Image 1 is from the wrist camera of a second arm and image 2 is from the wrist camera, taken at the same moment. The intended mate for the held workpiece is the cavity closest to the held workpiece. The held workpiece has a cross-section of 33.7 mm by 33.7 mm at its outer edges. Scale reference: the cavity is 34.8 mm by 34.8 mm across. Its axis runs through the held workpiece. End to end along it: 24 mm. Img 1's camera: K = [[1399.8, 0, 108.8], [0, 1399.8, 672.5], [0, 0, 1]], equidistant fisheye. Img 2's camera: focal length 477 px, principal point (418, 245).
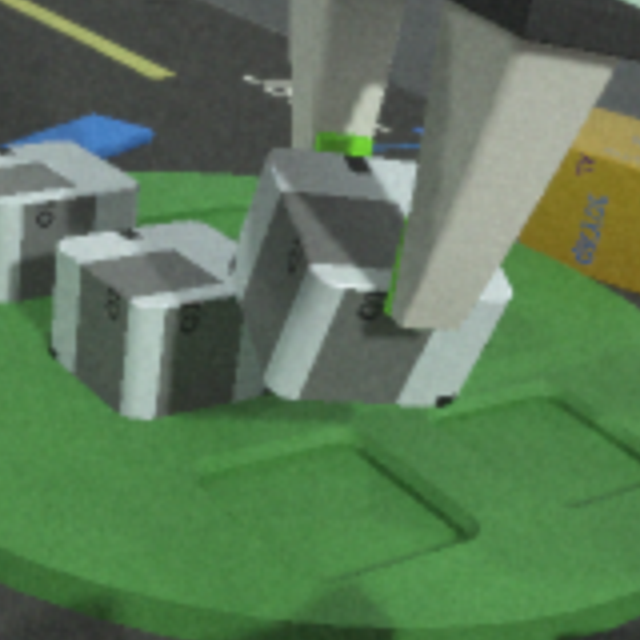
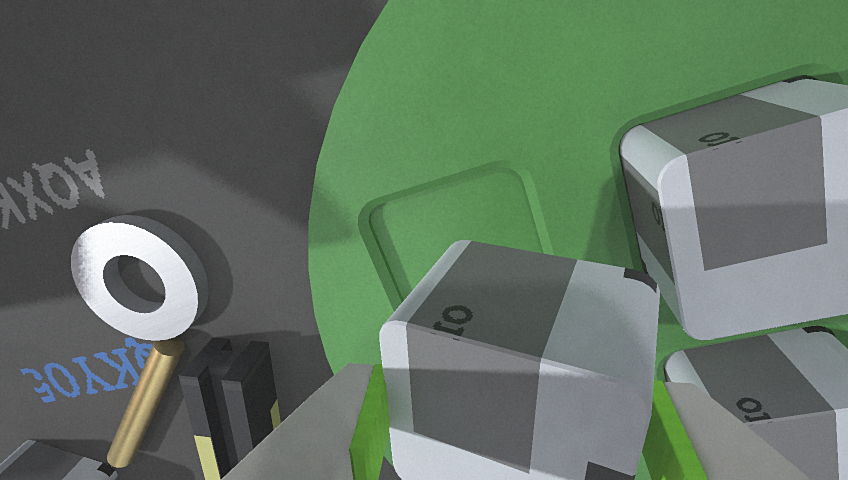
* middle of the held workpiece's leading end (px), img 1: (340, 331)
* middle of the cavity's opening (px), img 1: (334, 497)
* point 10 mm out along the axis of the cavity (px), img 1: (344, 446)
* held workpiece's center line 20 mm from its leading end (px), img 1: (380, 241)
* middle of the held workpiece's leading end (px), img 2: (538, 336)
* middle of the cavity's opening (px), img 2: (461, 261)
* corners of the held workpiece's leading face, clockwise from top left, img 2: (447, 235), (665, 273), (627, 435), (450, 381)
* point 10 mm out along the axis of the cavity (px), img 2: (458, 283)
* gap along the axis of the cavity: 23.5 mm
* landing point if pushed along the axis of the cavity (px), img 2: (529, 274)
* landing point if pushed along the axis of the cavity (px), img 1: (319, 451)
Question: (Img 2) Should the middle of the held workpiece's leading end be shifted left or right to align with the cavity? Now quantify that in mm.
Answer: left, 14.6 mm
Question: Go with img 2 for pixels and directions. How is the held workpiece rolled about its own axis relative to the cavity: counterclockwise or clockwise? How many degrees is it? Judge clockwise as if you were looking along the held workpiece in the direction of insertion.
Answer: clockwise, 19 deg
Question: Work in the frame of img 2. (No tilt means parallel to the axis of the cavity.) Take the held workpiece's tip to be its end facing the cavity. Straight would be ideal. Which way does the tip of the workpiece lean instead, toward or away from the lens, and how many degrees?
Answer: Toward the lens, 4°
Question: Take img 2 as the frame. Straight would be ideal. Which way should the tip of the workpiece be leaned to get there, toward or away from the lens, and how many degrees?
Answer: Away from the lens, 4°
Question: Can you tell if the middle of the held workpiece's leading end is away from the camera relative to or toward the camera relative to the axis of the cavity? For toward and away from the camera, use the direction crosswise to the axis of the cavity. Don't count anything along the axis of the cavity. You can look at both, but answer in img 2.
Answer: away
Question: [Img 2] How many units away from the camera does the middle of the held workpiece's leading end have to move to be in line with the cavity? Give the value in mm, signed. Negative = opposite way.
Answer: -3.1
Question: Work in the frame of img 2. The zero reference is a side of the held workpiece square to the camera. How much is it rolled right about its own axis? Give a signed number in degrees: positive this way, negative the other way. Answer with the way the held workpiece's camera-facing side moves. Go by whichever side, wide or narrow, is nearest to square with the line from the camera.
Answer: -12
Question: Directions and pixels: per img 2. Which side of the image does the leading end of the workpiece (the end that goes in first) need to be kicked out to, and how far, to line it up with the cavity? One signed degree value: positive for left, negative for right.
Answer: 18°
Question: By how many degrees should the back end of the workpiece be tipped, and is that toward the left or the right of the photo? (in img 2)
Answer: 18°, toward the right.
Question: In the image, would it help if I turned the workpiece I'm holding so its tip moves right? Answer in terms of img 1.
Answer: Yes
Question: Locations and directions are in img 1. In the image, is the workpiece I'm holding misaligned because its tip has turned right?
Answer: No
